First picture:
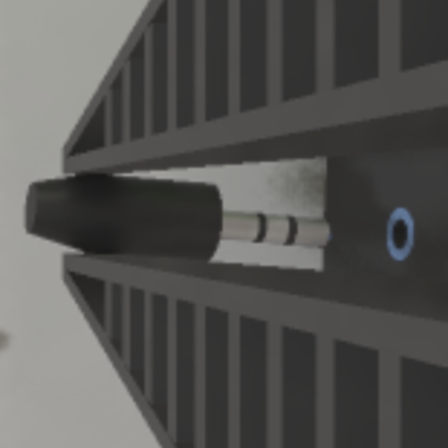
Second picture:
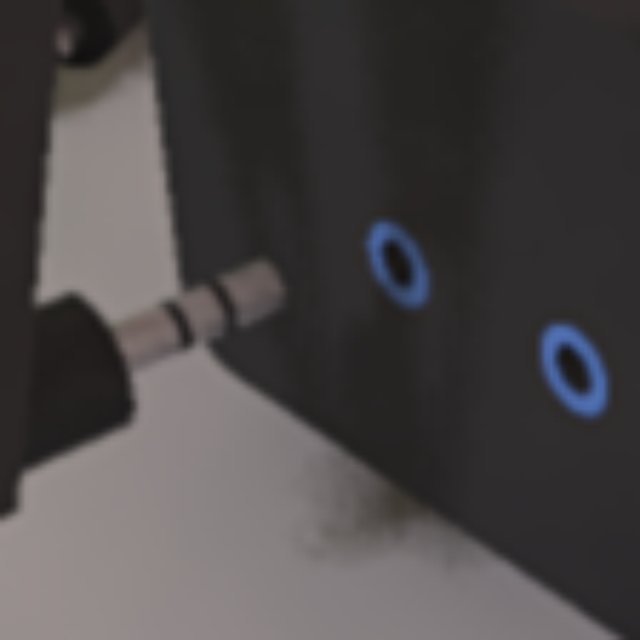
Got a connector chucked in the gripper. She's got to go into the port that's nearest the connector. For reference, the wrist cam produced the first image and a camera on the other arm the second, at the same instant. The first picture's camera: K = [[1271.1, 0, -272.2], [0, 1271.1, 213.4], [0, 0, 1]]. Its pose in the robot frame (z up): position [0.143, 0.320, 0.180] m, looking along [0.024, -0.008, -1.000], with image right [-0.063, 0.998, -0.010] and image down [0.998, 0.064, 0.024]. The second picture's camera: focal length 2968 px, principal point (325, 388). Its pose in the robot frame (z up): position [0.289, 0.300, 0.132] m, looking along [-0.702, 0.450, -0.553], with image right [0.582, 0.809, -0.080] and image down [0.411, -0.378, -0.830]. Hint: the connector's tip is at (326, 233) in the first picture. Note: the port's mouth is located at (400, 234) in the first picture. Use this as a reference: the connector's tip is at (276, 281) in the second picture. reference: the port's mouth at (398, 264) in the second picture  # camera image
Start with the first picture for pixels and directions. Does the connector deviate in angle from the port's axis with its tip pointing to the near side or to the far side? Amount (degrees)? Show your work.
If it were straight, the connector would be seen about 65° from end-on
It's seen about 66° from end-on
Its back end leans 66 - 65 = 1° to the far side, so its tip points to the near side
So: 1° to the near side

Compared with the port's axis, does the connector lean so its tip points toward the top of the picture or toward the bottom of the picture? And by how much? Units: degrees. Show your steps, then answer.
Tip at (326, 233)
30 mm back along its center line: (73, 211)
If it were straight, that would be at (73, 224)
The difference has a component of 13.0 px toward the top of the picture
At about 8.41 px/mm, that's 13.0 / 8.41 = 1.5 mm
Its back end leans asin(1.5 / 30) = 3° that way, so its tip points toward the bottom of the picture
So: 3° down

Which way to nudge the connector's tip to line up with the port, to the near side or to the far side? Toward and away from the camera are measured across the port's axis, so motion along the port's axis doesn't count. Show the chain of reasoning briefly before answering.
The first picture: tip at (326, 233), port at (400, 234)
The second picture: tip at (276, 281), port at (398, 264)
Let g be the gap along the axis, d the offset away from the first picture's camera, and s the offset downward in the first picture
s ≈ 0.3 mm
In the first picture it looks 7.7 mm out along the axis: 0.89 g + 0.46 d = 7.7
In the second picture it looks -2.4 mm across the axis (down is positive): 0.81 d + 0.58 s = -2.4
Solving: g = 10.3 mm, d = -3.2 mm
So: far side
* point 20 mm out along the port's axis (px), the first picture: (234, 228)
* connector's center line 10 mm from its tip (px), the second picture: (149, 337)
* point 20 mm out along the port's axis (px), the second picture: (160, 376)
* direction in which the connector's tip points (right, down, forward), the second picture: [0.82, -0.38, 0.42]
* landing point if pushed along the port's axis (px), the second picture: (397, 225)
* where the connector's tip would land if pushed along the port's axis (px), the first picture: (414, 236)

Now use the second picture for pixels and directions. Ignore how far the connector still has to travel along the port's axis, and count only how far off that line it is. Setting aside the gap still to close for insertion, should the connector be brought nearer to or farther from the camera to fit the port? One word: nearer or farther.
farther

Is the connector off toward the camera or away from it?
toward
